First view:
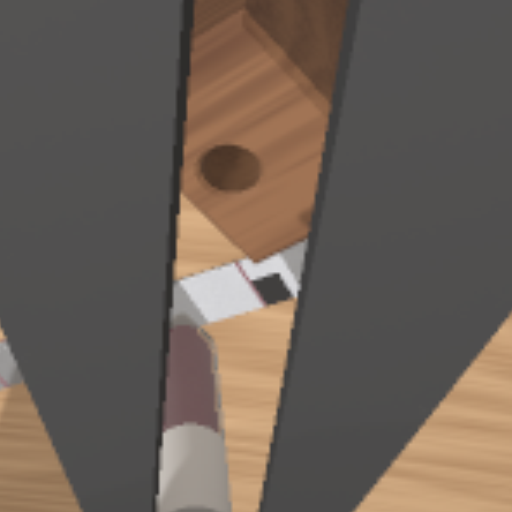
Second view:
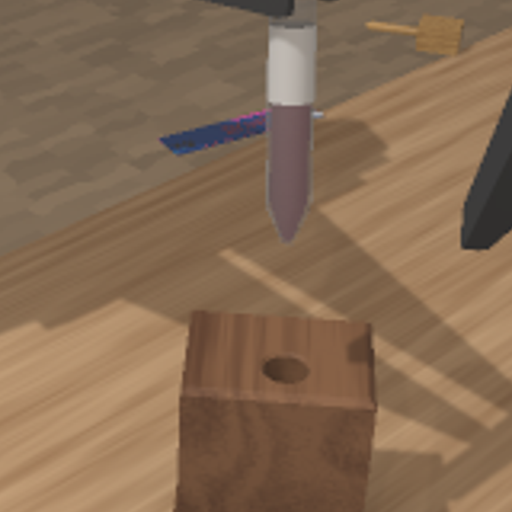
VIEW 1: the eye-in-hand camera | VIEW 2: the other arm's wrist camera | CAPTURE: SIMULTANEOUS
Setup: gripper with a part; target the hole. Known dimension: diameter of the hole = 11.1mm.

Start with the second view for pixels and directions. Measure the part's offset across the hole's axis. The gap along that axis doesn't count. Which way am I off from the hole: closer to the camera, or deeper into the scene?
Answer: Closer to the camera.

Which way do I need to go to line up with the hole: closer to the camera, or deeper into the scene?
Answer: Deeper into the scene.

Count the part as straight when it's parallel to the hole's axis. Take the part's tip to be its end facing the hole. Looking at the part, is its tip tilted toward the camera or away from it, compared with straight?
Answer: toward

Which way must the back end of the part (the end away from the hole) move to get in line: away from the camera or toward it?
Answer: Toward it

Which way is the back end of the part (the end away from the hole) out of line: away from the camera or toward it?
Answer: Away from the camera

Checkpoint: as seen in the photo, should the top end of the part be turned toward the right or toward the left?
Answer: right

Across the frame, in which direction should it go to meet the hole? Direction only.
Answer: right
